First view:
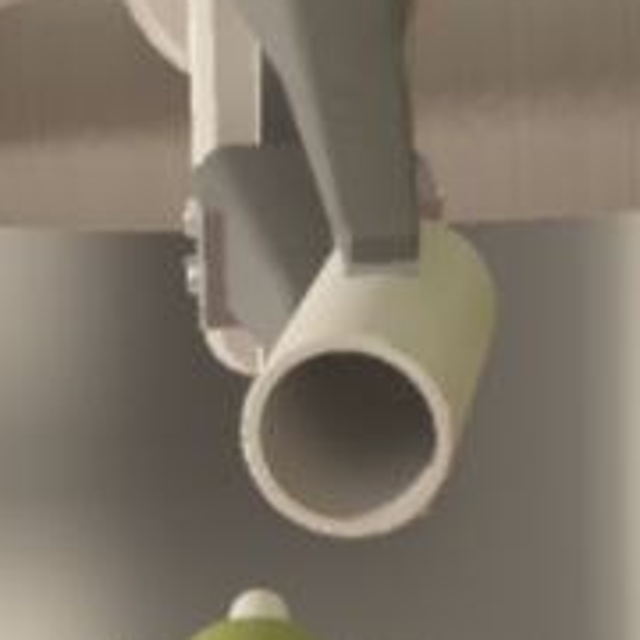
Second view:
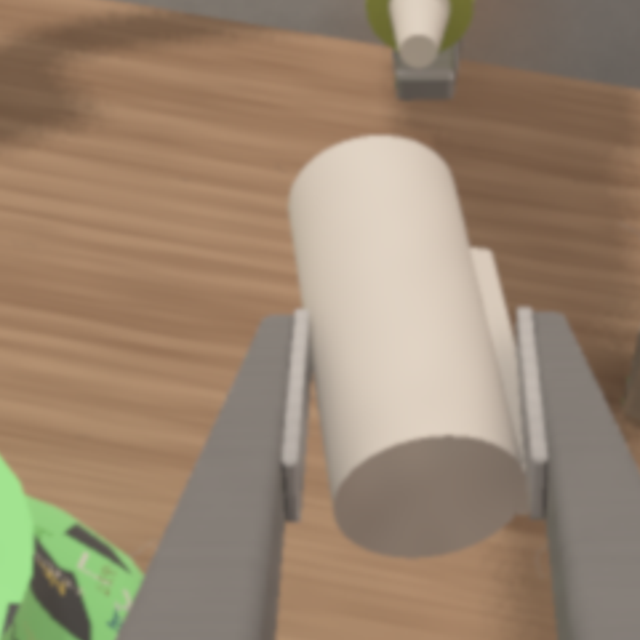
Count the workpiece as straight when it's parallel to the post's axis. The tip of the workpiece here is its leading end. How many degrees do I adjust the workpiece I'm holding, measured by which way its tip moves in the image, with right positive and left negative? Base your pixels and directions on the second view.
10°
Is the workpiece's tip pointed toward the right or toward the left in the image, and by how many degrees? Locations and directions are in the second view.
Toward the left, 10°
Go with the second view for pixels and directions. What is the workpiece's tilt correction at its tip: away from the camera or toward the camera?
The tip needs 8° away from the camera.
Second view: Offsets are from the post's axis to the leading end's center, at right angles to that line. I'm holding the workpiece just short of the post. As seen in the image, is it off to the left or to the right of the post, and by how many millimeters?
To the left, 4.6 mm
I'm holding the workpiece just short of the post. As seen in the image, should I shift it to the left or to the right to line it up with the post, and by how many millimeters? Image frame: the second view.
To the right, 4.6 mm
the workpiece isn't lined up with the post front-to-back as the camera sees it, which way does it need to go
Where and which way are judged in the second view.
forward, toward the camera
